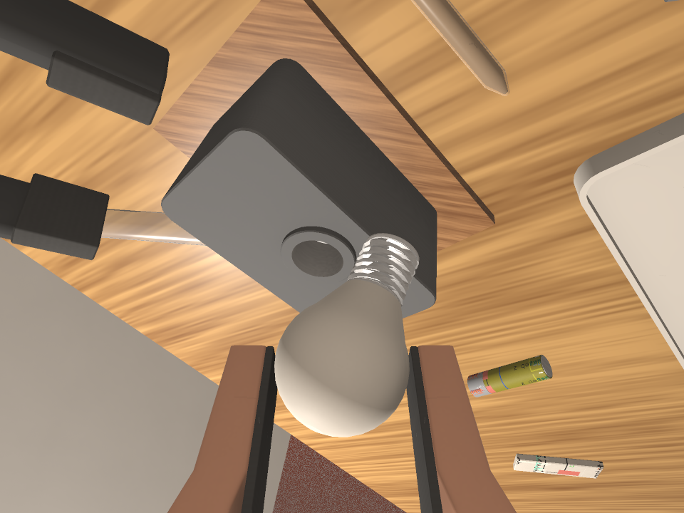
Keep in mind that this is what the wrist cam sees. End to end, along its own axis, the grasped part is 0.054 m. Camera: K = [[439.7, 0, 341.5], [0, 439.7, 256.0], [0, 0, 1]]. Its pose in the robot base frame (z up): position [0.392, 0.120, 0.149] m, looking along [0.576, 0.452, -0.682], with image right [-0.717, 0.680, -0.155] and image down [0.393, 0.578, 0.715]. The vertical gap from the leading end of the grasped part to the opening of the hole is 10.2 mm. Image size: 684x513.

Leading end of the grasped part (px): (392, 250)
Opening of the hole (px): (317, 259)
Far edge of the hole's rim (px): (315, 276)
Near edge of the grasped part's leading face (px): (396, 235)
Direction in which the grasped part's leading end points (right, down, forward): [0.40, -0.77, 0.50]
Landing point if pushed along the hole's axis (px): (395, 227)
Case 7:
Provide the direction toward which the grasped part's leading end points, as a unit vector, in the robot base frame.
[-0.30, 0.05, -0.95]
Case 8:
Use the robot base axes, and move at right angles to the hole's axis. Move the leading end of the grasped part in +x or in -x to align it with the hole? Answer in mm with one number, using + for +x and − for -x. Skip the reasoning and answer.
30.9
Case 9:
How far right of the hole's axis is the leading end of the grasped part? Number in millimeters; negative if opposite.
22.7
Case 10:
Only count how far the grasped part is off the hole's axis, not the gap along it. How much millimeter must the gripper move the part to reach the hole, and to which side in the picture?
22.7 mm to the left
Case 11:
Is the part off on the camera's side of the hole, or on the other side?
the camera's side
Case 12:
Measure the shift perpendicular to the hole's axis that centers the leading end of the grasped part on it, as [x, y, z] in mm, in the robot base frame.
[30.9, -3.8, 0.0]
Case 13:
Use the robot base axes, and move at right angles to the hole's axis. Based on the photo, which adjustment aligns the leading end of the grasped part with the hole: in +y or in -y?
-y
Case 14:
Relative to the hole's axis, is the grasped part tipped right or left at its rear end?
Left
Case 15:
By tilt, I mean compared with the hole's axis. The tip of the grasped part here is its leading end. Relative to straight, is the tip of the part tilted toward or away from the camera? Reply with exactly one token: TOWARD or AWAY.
TOWARD
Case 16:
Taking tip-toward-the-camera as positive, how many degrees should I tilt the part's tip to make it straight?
-12 degrees
